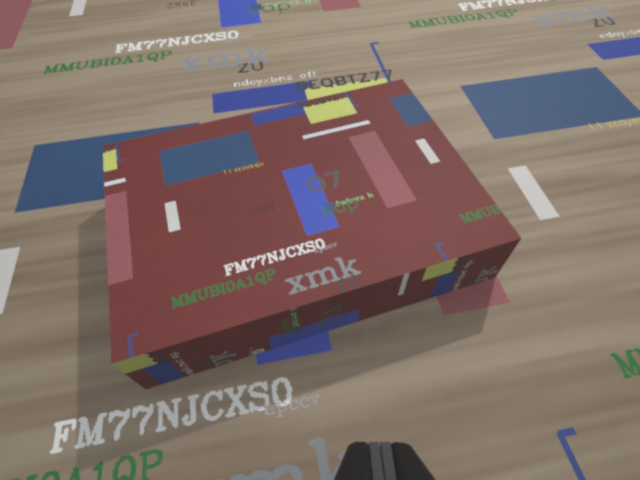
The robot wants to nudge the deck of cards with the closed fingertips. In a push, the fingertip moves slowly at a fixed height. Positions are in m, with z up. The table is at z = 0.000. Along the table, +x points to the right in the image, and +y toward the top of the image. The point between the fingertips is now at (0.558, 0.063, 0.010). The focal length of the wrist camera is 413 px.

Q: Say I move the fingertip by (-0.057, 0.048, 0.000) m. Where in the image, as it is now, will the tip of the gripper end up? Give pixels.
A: (153, 255)

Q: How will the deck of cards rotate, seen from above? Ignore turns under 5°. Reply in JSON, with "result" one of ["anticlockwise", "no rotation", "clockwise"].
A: {"result": "clockwise"}
